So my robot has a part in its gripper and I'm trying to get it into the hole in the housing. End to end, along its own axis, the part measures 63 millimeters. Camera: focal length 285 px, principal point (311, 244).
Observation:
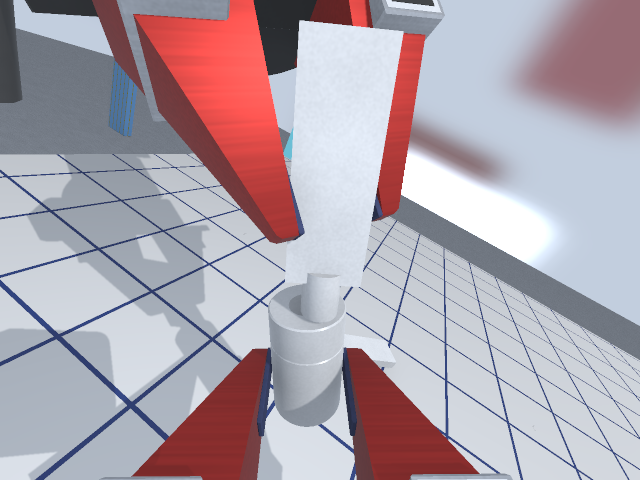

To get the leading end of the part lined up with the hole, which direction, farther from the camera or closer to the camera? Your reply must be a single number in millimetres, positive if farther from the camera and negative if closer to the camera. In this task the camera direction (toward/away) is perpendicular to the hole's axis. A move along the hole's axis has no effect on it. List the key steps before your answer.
Leading end at (318, 311), hole at (307, 304)
Gap along the axis ≈ 0.6 mm
Pushed straight in, it lands at (318, 313)
Its miss has a component of 8.9 px closer to the camera
Scale that way ≈ 2.25 px/mm
Offset = 8.9 / 2.25 = 4.0 mm
=> 4.0
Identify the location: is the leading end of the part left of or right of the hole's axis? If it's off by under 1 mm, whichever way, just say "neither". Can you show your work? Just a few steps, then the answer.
Leading end at (318, 311), hole at (307, 304)
Gap along the axis ≈ 0.6 mm
Pushed straight in, it lands at (318, 313)
Its miss has a component of 11.4 px right
Scale that way ≈ 3.63 px/mm
Offset = 11.4 / 3.63 = 3.1 mm
=> Right
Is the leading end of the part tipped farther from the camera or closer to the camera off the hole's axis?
Closer
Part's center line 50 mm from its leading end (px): (341, 105)
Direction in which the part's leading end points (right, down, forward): [-0.08, 0.92, 0.37]
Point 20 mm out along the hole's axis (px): (307, 239)
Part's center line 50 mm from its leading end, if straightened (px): (323, 103)
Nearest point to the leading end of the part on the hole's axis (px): (307, 302)
